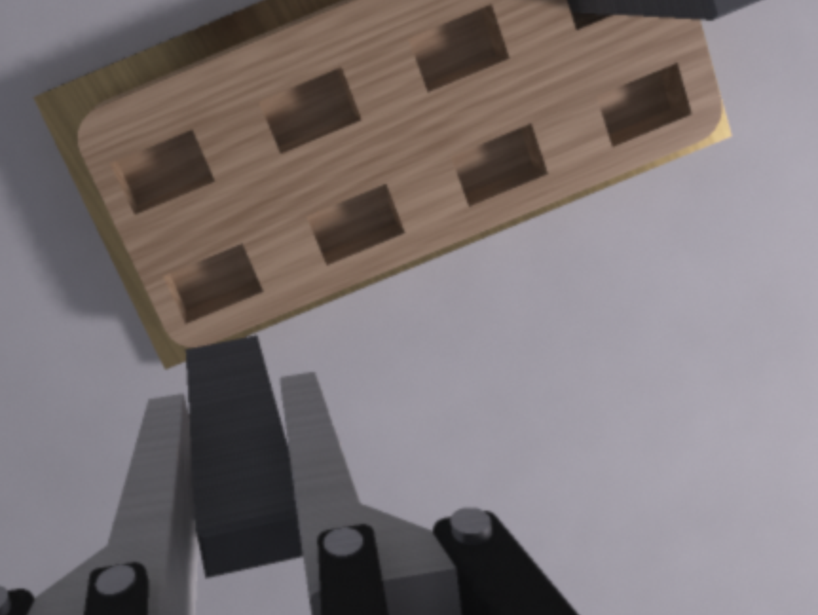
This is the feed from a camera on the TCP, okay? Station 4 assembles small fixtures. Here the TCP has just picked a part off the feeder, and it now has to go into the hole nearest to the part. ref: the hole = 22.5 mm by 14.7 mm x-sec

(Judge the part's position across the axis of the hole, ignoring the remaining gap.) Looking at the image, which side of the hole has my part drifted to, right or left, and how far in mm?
Right, 2 mm
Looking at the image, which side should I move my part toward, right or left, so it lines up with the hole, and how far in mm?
Left, 2 mm
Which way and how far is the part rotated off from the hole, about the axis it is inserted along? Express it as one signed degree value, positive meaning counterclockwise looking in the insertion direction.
-13°
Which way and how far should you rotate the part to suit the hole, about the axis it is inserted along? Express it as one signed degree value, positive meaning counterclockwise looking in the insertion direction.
+13°
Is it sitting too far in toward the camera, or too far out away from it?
Too far out away from it
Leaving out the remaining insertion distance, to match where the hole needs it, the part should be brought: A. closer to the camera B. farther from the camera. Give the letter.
A
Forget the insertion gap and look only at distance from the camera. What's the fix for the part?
Move it toward the camera.
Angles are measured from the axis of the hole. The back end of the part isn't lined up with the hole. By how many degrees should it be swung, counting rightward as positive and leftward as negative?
-2°
